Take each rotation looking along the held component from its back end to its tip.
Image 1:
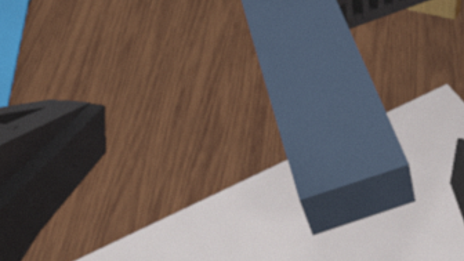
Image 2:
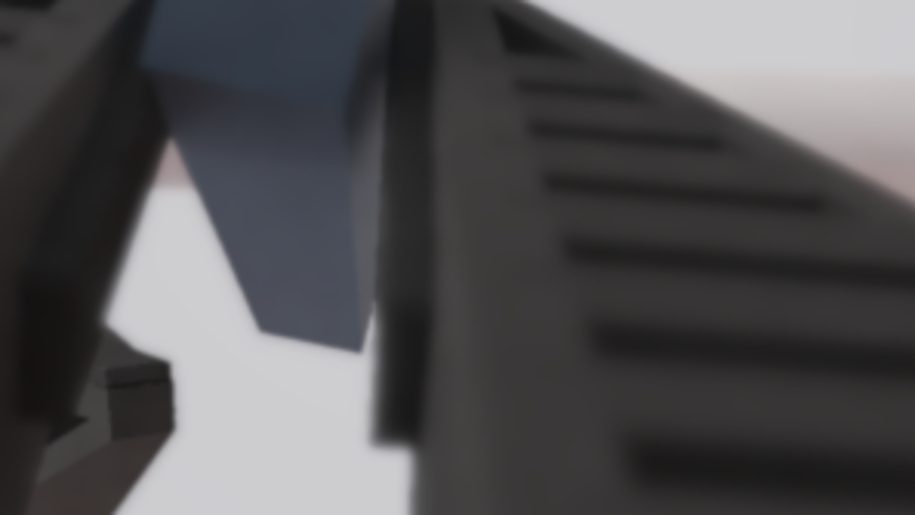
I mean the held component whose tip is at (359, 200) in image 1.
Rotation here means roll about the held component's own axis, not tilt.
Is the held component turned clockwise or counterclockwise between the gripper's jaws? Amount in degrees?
8° clockwise
